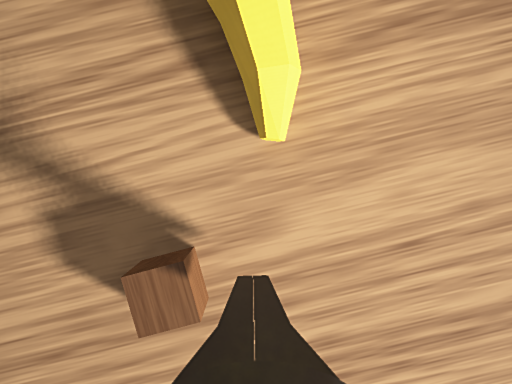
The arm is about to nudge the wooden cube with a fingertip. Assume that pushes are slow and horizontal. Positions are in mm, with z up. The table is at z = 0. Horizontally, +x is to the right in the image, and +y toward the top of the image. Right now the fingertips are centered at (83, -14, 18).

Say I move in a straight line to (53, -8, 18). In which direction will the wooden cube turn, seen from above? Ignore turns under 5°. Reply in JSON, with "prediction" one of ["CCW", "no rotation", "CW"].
{"prediction": "CCW"}

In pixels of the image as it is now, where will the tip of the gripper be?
(184, 264)

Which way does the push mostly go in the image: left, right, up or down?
left

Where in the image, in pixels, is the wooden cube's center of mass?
(168, 288)
